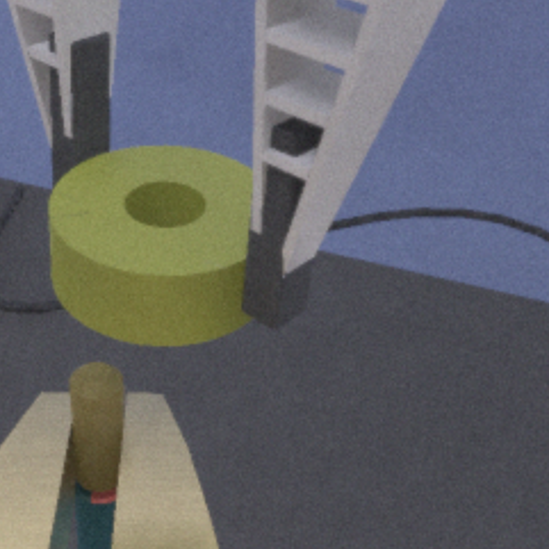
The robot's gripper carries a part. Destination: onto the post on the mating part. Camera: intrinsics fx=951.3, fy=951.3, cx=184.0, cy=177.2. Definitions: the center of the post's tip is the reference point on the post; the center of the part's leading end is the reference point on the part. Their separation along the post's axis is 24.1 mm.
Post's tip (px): [95, 372]
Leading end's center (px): [163, 272]
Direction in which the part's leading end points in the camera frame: [-0.04, 0.84, 0.53]
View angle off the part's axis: 52°
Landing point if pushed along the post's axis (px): [163, 385]
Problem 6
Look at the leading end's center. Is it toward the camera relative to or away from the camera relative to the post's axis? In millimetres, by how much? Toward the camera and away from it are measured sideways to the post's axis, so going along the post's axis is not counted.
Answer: 3.9 mm toward
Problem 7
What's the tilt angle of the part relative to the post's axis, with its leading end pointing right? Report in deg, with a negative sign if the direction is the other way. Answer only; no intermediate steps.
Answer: -1
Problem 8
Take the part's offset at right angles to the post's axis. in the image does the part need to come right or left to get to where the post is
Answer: left
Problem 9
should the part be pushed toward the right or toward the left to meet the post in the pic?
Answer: toward the left
